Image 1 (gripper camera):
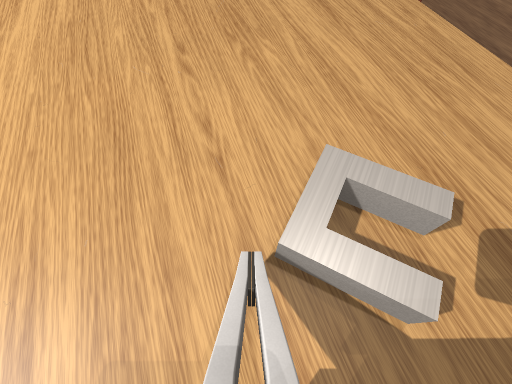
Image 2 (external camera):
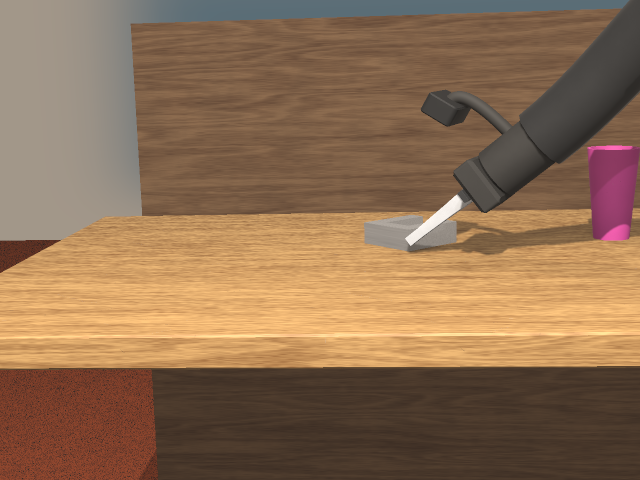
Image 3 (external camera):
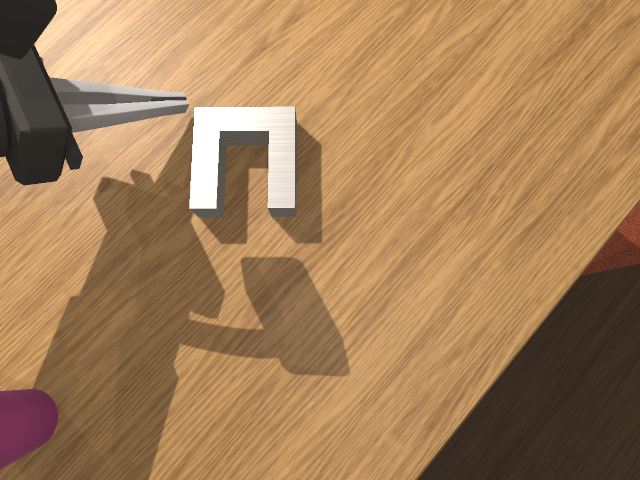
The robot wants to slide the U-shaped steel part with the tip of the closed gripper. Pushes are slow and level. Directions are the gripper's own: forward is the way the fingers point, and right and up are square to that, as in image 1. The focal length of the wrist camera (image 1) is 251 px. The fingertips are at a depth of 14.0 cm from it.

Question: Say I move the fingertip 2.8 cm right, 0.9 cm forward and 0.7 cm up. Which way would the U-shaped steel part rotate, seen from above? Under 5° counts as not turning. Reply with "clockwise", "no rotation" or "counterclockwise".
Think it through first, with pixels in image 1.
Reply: The push goes from (251, 259) to (300, 240).
In image 1, it goes mostly right.
The center of mass is at (353, 220).
The push's line passes through the center of mass.
Pushing right, through the center of mass, slides it with almost no turn.
Answer: no rotation
